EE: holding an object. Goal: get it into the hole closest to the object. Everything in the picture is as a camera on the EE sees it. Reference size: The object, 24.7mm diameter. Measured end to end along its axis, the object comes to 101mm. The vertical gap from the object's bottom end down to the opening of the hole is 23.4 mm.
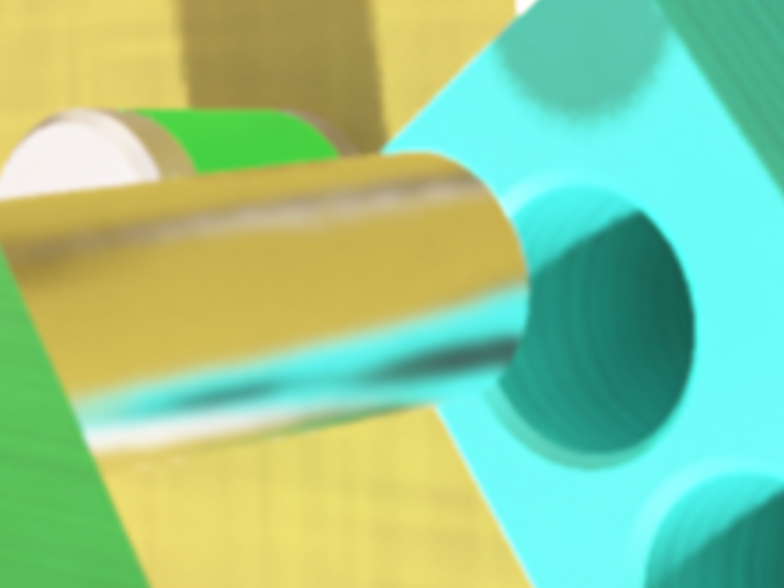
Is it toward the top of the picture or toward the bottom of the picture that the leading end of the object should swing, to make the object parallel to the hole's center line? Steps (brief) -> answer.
Leading end at [437, 274]
50 mm back along its center line: [57, 336]
If it were straight, that would be at [51, 293]
The difference has a component of 43.5 px toward the bottom of the picture
At about 11.78 px/mm, that's 43.5 / 11.78 = 3.7 mm
Its rear end leans asin(3.7 / 50) = 4° that way, so its leading end points toward the top of the picture
Answer: Down
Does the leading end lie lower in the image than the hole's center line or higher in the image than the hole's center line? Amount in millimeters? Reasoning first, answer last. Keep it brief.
Leading end at [437, 274], hole at [574, 319]
Gap along the axis ≈ 23.4 mm
Pushed straight in, it lands at [588, 266]
Its miss has a component of 51.8 px toward the top of the picture
Scale that way ≈ 9.76 px/mm
Offset = 51.8 / 9.76 = 5.3 mm
Answer: Higher, 5.3 mm
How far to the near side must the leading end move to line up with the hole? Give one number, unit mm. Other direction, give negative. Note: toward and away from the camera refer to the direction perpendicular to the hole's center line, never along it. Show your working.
Leading end at [437, 274], hole at [574, 319]
Gap along the axis ≈ 23.4 mm
Pushed straight in, it lands at [588, 266]
Its miss has a component of 19.2 px to the near side
Scale that way ≈ 7.72 px/mm
Offset = 19.2 / 7.72 = 2.5 mm
Answer: -2.5
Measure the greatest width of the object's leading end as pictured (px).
220 px
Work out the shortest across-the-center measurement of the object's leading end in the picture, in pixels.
164 px
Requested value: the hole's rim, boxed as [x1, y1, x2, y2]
[470, 184, 687, 455]
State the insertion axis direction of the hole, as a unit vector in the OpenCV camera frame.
[0.79, 0.07, 0.62]
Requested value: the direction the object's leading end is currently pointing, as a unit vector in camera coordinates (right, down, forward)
[0.77, 0.00, 0.63]
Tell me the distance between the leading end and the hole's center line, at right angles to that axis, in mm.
5.9 mm
